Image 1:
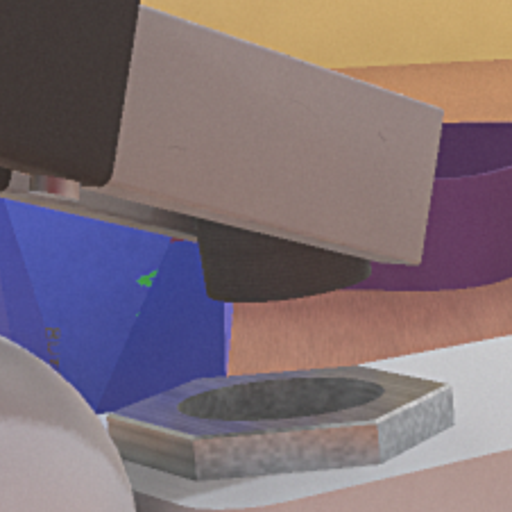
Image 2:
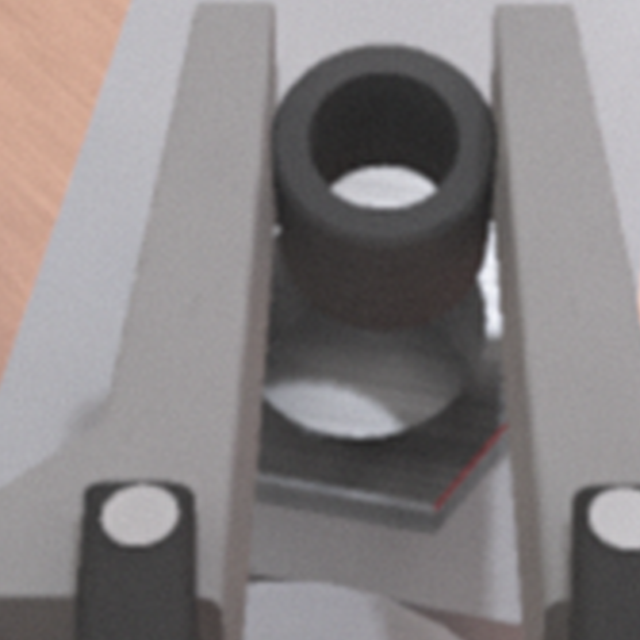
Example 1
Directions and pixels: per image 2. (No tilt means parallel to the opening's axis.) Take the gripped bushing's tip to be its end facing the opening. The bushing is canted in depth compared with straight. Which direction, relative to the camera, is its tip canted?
Away from the camera
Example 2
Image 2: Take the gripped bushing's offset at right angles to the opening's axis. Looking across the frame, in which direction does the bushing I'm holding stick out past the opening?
To the right.
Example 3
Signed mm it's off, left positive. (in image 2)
-2.2 mm
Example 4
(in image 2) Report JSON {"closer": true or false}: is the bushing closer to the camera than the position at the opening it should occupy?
{"closer": false}
